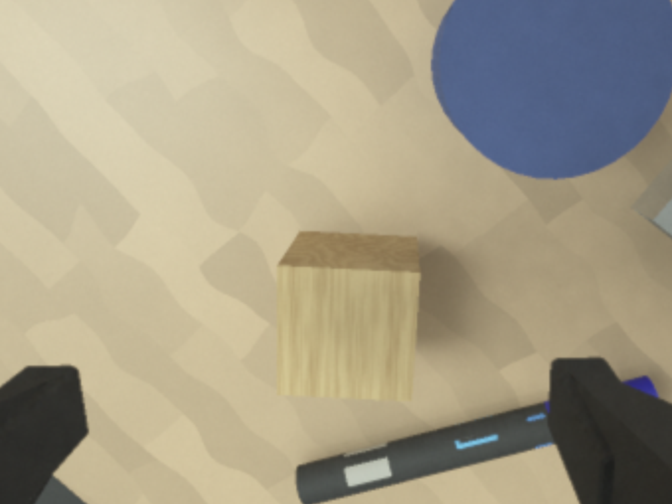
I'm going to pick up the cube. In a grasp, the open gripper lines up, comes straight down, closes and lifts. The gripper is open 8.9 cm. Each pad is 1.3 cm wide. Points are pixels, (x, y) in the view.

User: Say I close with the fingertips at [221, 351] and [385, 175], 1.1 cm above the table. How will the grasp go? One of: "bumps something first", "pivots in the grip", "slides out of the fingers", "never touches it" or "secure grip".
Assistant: slides out of the fingers
